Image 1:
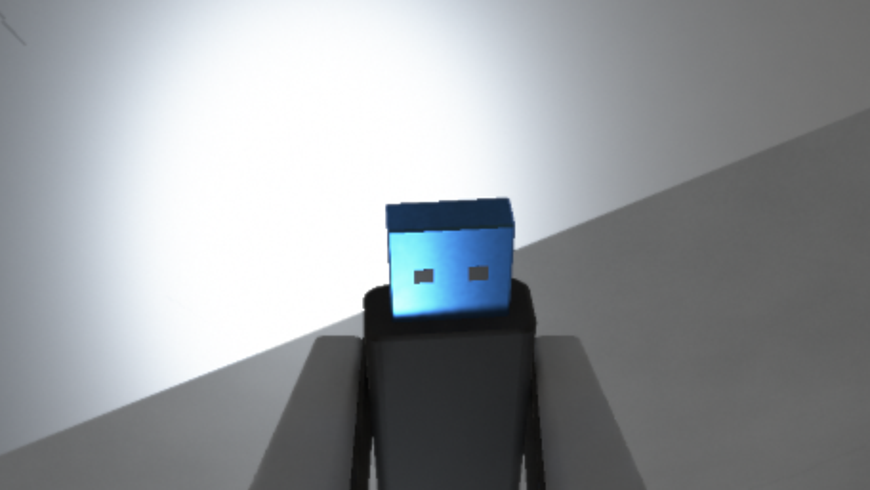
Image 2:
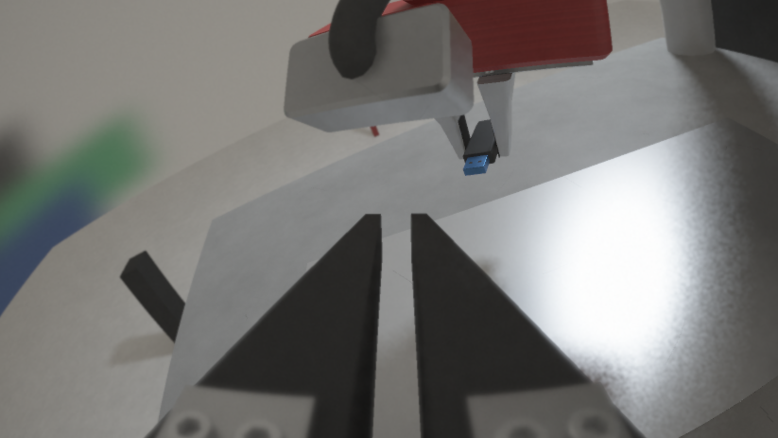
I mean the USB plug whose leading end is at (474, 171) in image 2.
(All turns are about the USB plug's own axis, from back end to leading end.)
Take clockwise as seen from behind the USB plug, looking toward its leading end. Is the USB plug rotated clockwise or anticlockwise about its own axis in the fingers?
Clockwise

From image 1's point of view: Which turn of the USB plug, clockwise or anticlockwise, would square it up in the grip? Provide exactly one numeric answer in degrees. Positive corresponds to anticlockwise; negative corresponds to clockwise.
-5
